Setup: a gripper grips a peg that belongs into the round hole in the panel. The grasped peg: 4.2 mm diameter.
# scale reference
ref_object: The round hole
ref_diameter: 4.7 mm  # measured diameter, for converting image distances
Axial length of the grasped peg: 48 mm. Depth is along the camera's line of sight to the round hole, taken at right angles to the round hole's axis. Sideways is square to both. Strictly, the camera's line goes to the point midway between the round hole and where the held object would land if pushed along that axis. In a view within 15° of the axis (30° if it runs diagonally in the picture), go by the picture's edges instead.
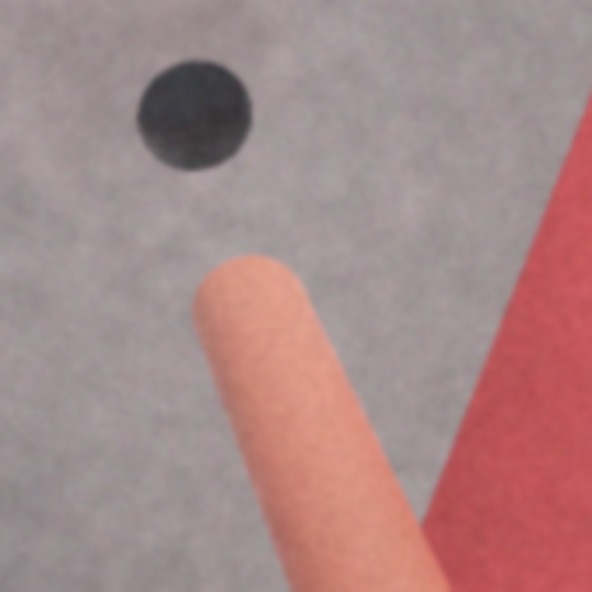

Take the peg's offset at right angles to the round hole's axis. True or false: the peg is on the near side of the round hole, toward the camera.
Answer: False
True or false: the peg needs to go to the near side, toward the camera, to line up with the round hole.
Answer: True
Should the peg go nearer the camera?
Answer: Yes
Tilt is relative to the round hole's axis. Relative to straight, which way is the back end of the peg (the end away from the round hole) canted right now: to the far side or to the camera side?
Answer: Far side
